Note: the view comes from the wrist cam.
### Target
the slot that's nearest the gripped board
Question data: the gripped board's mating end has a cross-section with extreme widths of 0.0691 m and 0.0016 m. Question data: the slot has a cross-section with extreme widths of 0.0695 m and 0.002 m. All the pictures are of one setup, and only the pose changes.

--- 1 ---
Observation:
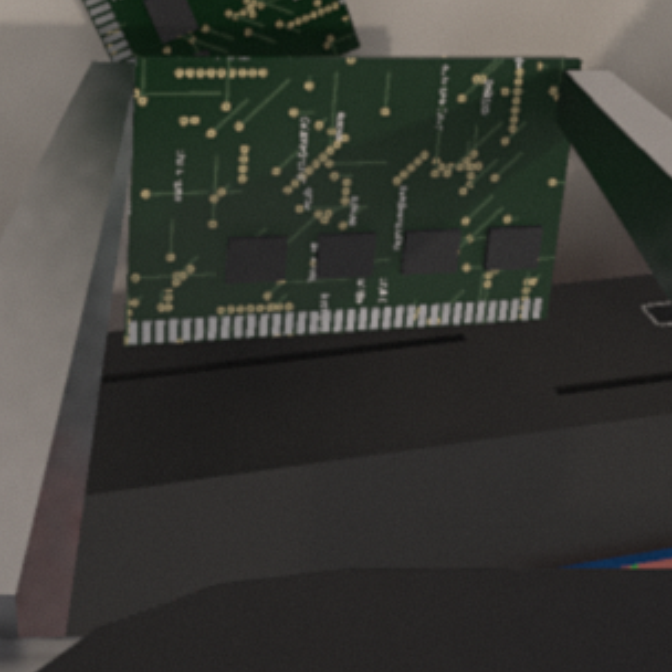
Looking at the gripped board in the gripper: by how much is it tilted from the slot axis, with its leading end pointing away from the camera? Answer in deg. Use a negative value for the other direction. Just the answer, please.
-9

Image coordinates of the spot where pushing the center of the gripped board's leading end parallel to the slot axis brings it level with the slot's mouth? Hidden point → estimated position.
(336, 417)

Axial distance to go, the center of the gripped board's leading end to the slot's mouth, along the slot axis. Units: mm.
17.7 mm

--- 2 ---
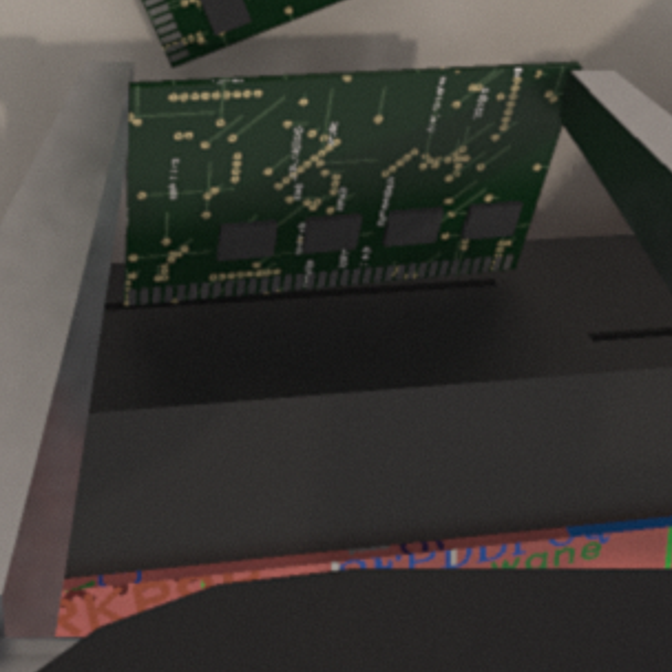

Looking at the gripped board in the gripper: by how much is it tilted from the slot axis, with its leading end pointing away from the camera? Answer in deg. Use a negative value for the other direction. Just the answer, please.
10

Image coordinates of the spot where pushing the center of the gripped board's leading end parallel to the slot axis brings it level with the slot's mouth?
(326, 295)

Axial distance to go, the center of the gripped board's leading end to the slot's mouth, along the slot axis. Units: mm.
2.3 mm

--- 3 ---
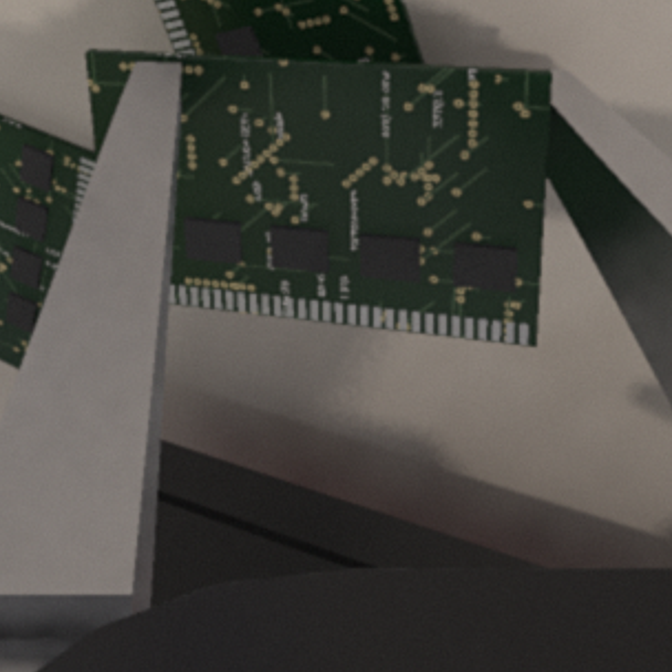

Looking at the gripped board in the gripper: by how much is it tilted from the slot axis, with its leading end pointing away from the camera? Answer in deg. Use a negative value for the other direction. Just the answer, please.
-6

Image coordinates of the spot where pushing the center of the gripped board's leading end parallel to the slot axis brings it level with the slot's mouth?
(299, 530)

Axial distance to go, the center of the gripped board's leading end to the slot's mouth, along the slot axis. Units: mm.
49.8 mm

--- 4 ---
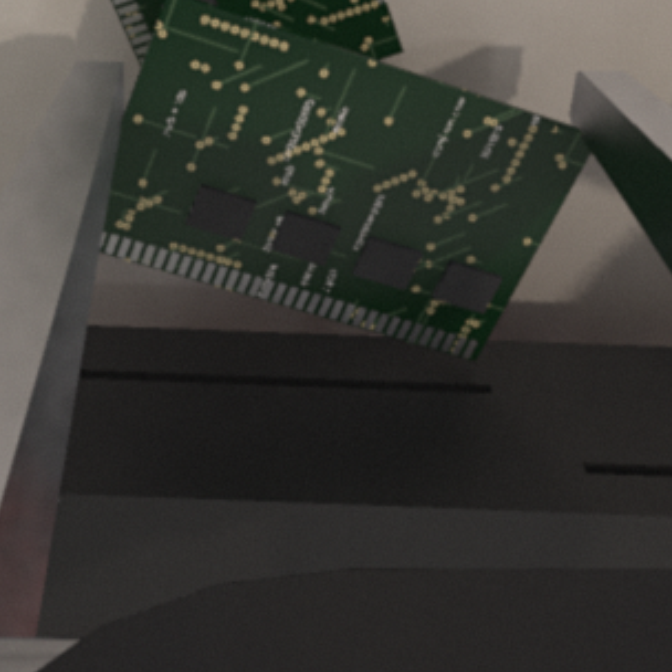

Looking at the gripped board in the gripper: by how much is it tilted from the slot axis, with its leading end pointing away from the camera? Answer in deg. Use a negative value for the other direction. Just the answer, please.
-3

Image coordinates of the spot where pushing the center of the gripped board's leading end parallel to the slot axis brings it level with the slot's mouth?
(278, 365)

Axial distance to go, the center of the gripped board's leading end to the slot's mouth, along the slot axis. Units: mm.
12.6 mm

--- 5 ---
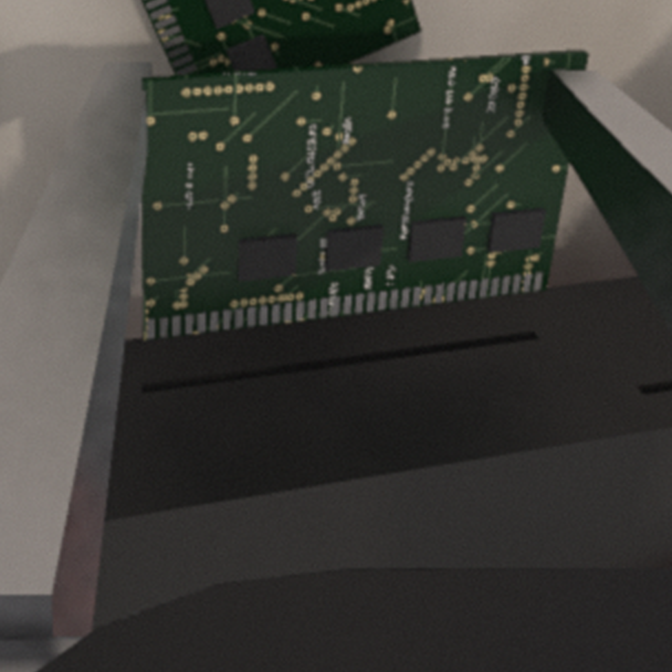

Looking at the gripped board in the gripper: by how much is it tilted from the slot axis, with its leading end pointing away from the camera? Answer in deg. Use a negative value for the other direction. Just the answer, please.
0

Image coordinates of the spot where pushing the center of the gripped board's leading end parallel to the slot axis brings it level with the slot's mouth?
(348, 360)

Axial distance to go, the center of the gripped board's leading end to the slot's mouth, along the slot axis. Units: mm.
10.0 mm

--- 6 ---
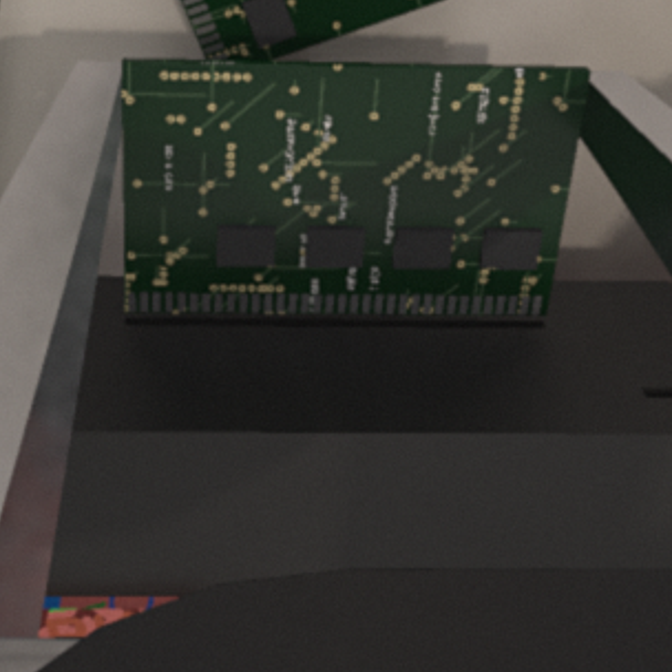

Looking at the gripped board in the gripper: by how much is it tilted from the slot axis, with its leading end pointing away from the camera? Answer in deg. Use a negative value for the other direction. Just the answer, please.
0

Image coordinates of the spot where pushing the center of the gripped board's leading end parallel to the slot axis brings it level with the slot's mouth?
(335, 323)

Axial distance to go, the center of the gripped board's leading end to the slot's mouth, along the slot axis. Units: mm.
2.3 mm

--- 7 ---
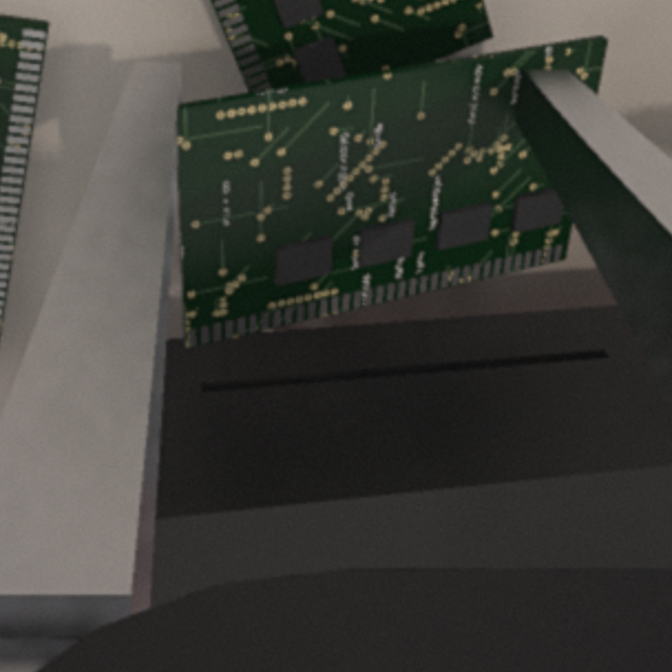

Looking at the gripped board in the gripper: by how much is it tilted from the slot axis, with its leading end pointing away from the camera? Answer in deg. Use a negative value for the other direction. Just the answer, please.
6

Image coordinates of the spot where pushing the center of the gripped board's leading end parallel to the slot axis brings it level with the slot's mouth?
(380, 342)

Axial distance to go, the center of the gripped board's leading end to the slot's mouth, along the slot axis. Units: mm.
8.9 mm

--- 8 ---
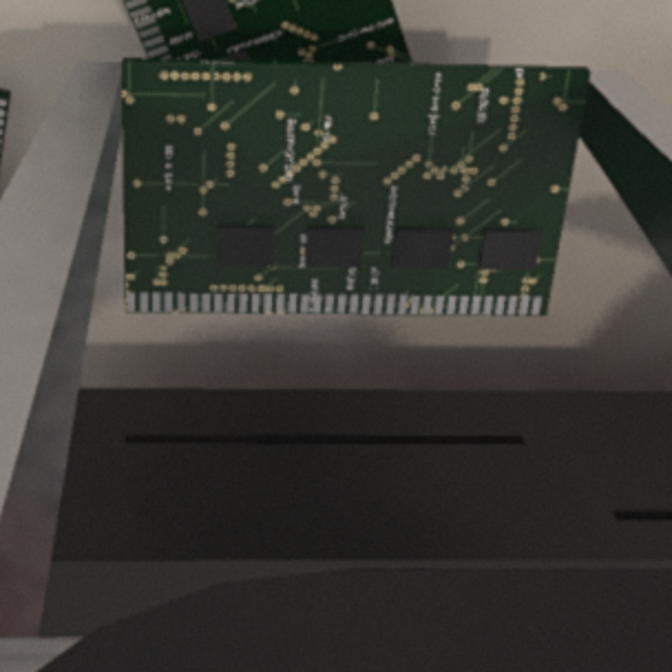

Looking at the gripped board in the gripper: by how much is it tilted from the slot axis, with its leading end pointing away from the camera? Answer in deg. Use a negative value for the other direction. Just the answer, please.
0

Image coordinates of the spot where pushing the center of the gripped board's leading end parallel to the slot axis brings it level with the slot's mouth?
(325, 439)

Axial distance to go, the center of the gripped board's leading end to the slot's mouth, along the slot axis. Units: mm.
27.1 mm
